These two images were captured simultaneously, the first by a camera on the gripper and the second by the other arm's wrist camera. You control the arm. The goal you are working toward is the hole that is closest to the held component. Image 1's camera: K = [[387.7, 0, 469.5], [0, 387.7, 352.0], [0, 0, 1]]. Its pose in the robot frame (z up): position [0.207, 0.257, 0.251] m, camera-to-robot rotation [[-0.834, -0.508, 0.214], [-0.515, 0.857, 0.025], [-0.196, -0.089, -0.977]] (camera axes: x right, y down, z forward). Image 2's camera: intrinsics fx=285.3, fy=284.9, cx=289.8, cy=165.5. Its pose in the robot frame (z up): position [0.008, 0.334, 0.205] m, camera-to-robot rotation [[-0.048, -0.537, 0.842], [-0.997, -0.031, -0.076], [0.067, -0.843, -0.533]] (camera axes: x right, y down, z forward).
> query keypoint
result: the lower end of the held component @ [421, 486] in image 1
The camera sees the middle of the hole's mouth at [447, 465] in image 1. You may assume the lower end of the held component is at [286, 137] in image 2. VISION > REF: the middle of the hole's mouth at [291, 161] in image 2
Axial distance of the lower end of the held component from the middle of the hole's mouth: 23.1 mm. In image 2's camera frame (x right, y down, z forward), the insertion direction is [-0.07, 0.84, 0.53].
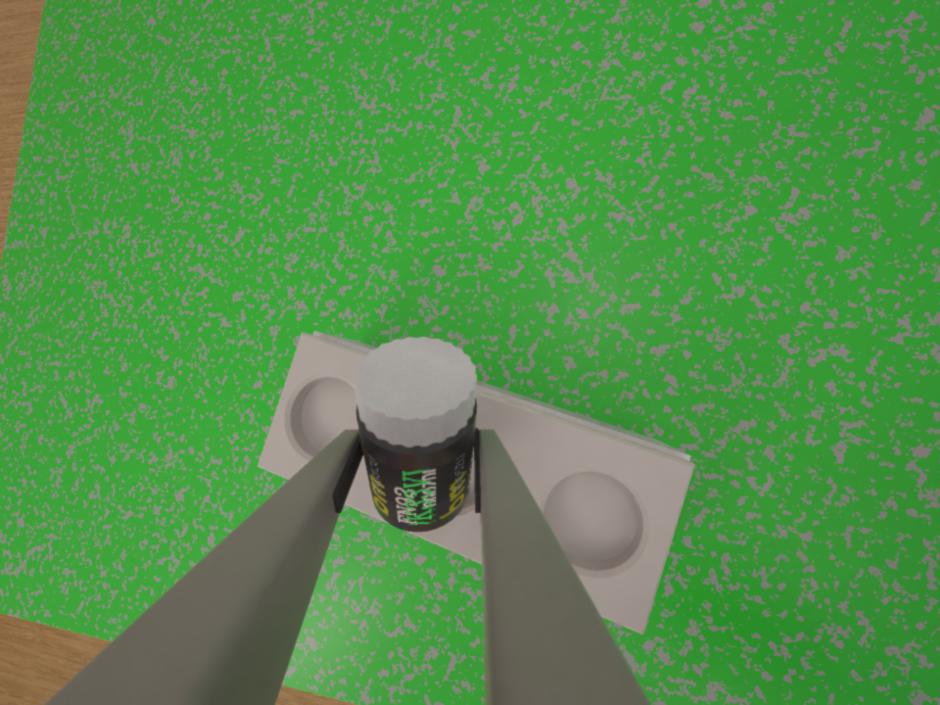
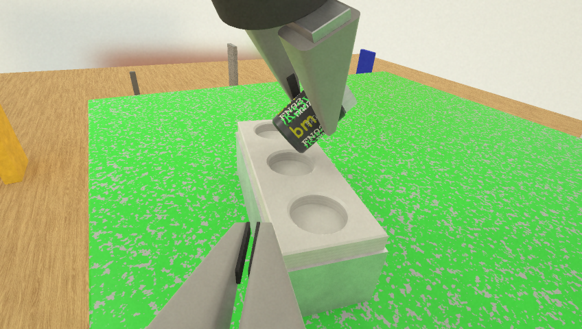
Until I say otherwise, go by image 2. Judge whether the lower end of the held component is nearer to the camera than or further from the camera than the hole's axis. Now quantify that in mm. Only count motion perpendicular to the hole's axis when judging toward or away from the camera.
further, 1.7 mm
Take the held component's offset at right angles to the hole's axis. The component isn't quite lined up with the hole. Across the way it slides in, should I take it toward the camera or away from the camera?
toward
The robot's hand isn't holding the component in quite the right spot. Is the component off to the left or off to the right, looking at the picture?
It's off to the left.
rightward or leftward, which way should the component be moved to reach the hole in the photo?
rightward
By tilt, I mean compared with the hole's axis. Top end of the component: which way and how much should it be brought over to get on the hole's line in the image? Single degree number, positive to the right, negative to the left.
-43°
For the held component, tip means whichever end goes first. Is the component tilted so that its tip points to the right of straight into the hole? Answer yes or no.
no
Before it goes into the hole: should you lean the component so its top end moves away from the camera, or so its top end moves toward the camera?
toward
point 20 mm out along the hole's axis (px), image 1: [435, 475]
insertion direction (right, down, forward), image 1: [0.20, 0.09, 0.98]
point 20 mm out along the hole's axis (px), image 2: [293, 142]
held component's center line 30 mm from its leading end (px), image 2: [312, 114]
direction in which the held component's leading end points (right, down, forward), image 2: [-0.74, 0.66, 0.12]
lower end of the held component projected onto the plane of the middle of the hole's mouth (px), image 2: [284, 160]
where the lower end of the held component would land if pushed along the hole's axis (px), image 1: [437, 474]
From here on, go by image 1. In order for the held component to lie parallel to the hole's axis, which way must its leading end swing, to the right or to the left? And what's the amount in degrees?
right, 11°
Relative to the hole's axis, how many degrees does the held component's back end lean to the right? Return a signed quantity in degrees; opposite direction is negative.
11
